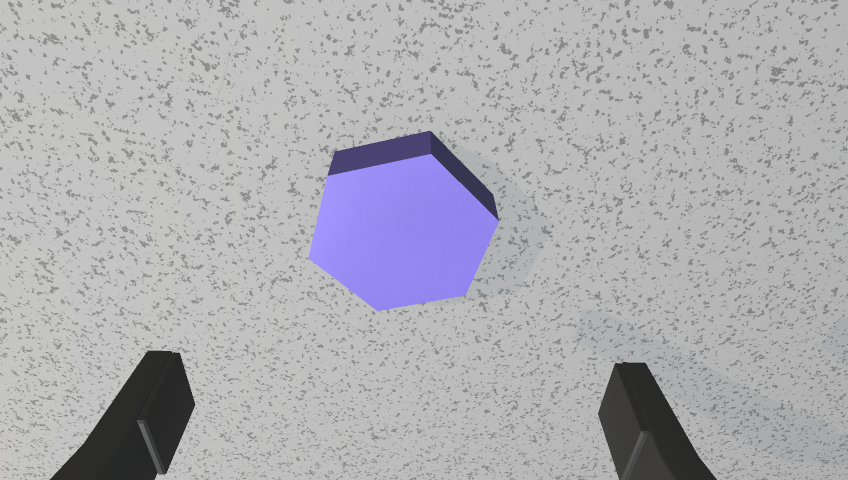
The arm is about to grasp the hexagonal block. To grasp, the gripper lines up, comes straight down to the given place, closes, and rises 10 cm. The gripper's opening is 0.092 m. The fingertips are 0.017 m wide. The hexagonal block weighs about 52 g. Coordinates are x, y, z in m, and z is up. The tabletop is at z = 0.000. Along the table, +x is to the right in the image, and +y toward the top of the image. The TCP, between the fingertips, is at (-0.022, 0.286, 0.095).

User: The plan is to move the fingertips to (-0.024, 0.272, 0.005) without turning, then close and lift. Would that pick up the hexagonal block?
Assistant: Yes

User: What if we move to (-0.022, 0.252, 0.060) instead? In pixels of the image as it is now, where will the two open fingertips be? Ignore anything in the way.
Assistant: (255, 367) and (553, 374)
